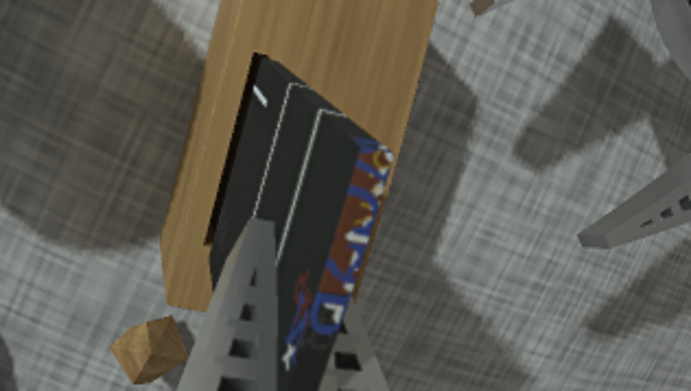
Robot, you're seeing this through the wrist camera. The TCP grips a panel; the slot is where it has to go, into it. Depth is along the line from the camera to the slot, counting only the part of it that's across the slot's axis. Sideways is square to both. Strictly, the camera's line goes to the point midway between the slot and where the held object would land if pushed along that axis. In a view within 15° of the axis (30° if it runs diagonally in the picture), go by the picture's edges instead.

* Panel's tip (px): (242, 163)
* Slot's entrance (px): (236, 153)
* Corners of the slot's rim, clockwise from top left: (253, 51), (270, 55), (219, 248), (203, 245)
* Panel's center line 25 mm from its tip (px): (252, 190)
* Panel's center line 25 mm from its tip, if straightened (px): (258, 188)
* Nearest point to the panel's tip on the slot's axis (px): (242, 162)
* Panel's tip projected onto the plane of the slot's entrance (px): (236, 153)

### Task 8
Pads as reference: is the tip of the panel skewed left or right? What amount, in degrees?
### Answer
3° right

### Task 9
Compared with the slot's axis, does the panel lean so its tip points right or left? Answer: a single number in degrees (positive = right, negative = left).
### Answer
3

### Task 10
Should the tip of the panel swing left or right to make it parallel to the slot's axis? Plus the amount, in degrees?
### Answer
3° left

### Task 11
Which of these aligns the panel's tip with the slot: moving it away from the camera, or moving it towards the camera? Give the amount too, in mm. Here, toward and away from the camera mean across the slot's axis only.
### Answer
0.1 mm towards
